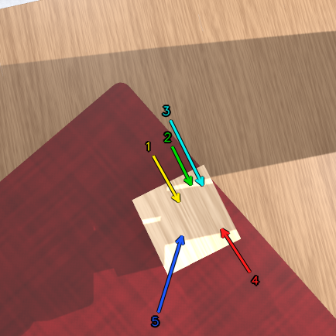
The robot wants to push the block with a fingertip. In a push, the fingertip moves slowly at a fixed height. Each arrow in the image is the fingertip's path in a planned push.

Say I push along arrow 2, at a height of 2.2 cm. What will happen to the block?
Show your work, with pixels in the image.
The push goes from (172, 147) to (190, 184).
In the image, it goes mostly down.
The center of mass is at (186, 217).
The push's line passes right of the center of mass.
Pushing down, right of the center of mass, turns it clockwise.
Answer: It slides, and turns clockwise by about 20° (seen from above).
